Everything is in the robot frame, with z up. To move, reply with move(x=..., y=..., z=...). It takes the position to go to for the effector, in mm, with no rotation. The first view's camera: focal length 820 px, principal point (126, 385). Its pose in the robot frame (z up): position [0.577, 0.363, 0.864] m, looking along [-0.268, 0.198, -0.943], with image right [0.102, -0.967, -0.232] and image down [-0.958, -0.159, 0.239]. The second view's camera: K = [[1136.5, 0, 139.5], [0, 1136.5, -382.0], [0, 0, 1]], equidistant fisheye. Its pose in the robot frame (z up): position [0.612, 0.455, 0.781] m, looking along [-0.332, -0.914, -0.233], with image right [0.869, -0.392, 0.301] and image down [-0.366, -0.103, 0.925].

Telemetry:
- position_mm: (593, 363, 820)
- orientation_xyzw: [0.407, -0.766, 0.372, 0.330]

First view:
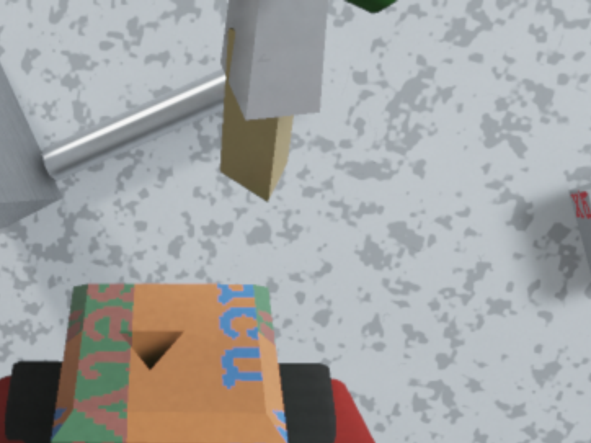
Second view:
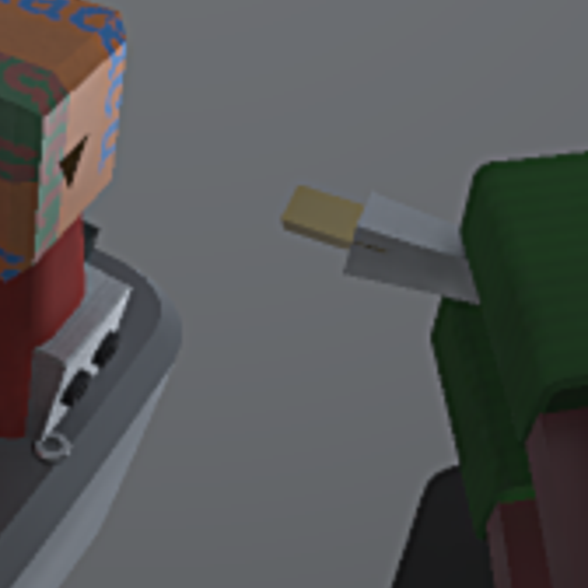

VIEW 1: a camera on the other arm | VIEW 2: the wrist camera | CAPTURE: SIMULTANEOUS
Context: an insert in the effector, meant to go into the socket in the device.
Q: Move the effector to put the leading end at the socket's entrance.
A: move(x=579, y=370, z=810)
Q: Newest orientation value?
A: [0.407, -0.766, 0.372, 0.330]
